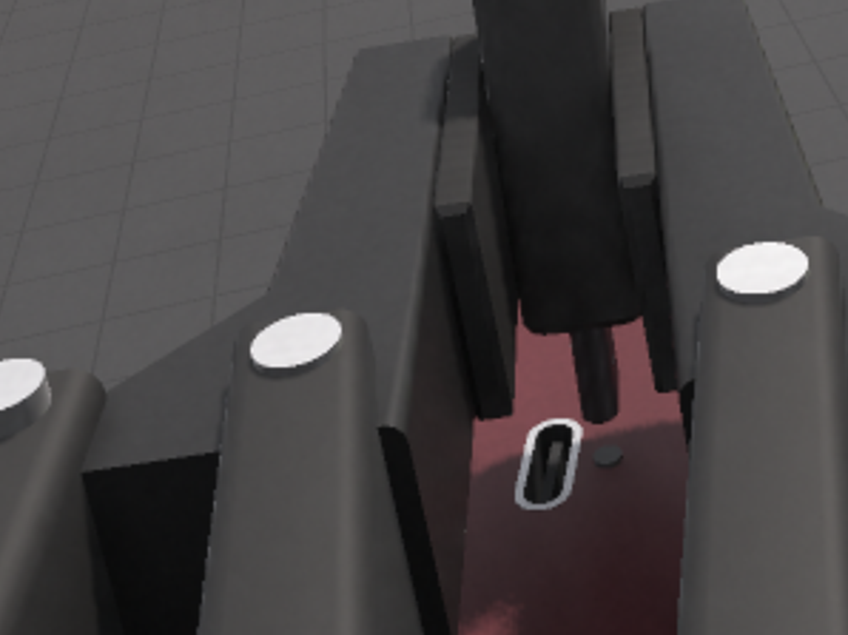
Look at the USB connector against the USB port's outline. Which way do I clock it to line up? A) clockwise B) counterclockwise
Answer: A

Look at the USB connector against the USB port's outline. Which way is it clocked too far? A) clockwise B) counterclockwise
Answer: B

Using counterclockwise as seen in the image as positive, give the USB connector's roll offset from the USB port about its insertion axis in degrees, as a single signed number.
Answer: 8

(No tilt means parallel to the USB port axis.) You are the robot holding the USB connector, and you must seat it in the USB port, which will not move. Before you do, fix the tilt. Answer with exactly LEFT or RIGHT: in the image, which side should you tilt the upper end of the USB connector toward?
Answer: LEFT

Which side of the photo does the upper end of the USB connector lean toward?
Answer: The right.

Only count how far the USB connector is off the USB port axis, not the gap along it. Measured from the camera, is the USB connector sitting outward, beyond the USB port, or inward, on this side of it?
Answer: Inward

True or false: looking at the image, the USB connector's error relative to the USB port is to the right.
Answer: True

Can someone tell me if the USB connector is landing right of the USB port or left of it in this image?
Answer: It's landing right of it.

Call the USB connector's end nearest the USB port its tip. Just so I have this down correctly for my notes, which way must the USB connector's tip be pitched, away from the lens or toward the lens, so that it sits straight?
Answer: Away

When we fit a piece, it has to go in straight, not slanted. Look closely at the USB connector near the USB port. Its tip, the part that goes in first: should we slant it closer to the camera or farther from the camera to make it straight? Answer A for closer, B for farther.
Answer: B
